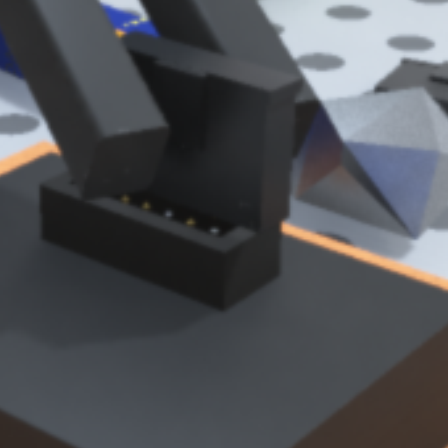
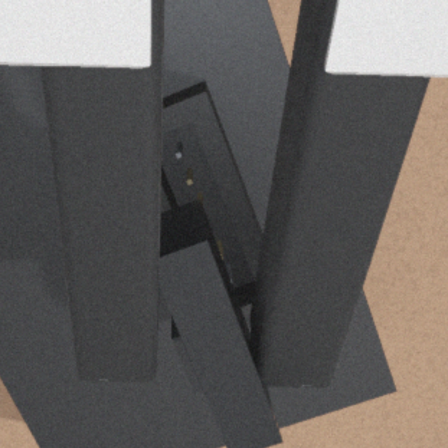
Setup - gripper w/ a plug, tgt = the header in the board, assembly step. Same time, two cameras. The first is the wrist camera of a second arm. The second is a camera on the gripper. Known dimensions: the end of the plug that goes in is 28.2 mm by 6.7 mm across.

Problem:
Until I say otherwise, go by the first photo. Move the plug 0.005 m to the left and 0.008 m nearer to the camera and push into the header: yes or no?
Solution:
No. That move goes the wrong way. Move the plug 0.005 m to the left and 0.008 m further from the camera. Then push it straight in.
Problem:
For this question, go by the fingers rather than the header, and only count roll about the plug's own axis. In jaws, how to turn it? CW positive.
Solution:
+22.4°
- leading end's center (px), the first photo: (194,198)
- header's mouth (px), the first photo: (157,200)
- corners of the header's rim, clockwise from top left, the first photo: (68,182), (100,166), (251,219), (220,237)
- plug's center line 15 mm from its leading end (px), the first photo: (198,100)
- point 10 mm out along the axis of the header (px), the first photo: (157,138)
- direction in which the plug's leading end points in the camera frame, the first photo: [-0.01, 0.94, 0.34]
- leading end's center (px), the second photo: (211,293)
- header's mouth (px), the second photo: (205,224)
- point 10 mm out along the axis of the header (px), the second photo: (205,247)
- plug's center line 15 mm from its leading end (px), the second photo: (217,336)
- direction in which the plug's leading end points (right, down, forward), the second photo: [0.00, -0.43, 0.90]
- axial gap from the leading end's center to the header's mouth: 0.004 m
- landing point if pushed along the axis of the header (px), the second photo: (210,282)
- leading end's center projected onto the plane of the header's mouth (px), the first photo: (194,223)
